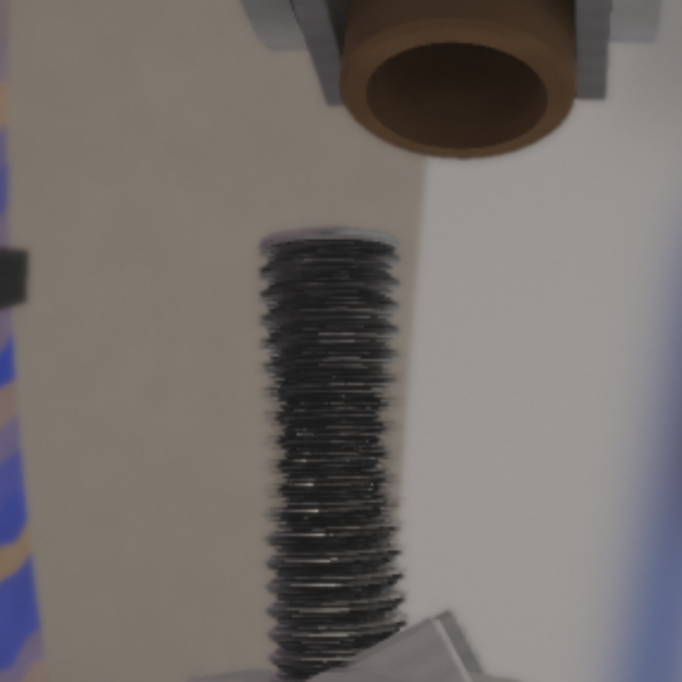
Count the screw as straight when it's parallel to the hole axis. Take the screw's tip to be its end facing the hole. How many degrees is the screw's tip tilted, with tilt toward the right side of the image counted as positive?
-5°

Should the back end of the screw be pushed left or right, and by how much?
Left, 5°

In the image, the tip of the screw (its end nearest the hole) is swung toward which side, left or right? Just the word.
left

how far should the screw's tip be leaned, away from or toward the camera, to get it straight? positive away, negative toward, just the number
+18°

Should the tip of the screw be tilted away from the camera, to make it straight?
Yes

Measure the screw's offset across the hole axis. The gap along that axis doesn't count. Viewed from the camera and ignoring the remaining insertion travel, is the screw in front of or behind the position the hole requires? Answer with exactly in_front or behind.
behind

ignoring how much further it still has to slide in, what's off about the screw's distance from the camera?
it's too far

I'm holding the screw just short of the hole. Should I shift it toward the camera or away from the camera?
I should shift it toward the camera.

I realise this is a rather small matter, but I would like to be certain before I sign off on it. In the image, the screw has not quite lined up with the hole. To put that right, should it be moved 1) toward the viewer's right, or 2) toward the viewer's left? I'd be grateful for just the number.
1

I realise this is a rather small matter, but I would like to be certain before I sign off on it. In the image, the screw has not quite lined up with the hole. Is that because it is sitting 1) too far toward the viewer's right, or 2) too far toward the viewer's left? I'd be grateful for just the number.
2

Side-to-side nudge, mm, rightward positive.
7.2 mm
